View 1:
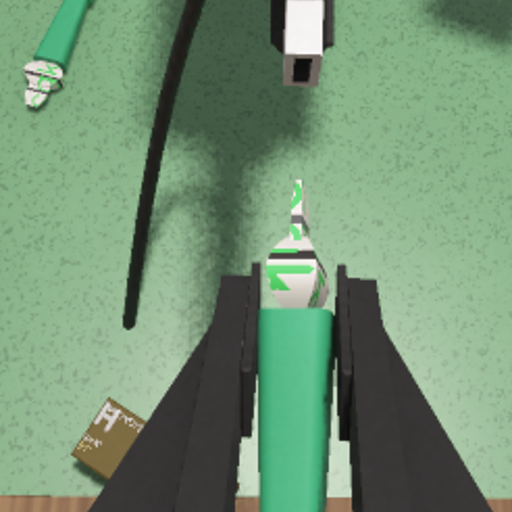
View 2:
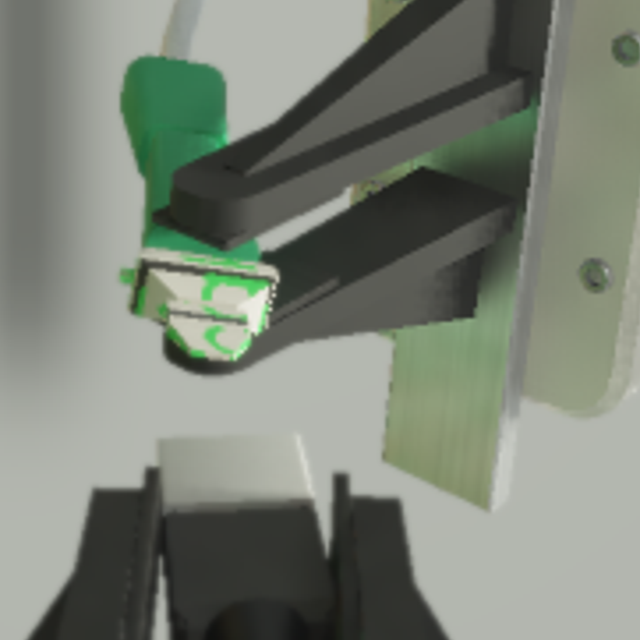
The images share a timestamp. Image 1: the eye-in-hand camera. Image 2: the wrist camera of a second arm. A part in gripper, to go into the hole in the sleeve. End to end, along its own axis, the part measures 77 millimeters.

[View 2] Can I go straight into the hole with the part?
No. Turn the part 10.3 degrees clockwise, as seen from its back end. Then push it straight in.

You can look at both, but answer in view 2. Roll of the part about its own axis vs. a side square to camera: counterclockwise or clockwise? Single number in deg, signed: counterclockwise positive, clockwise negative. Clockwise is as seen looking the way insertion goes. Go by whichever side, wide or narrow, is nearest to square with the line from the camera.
18.8

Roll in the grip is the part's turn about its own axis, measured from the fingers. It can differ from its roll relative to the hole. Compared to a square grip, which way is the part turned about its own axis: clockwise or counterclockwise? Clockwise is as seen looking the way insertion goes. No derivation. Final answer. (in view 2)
counterclockwise
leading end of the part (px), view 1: (301, 184)
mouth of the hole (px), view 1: (301, 70)
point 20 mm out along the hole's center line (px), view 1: (299, 191)
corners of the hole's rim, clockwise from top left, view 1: (294, 57), (312, 58), (308, 82), (292, 82)
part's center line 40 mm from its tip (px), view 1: (294, 472)
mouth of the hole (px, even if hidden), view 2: (227, 463)
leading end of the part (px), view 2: (212, 354)
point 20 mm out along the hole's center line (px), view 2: (210, 352)
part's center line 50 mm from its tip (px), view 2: (183, 164)
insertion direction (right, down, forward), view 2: [0.09, 0.33, -0.94]
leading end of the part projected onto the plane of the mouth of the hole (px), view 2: (229, 460)
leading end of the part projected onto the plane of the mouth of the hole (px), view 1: (304, 70)

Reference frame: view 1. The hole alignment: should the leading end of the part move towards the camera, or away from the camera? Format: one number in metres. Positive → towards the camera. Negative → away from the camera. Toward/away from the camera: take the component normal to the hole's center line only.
-0.0001

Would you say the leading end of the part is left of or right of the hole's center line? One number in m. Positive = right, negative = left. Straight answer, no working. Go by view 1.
0.0003

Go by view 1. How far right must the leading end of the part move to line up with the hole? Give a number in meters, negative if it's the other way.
-0.0003
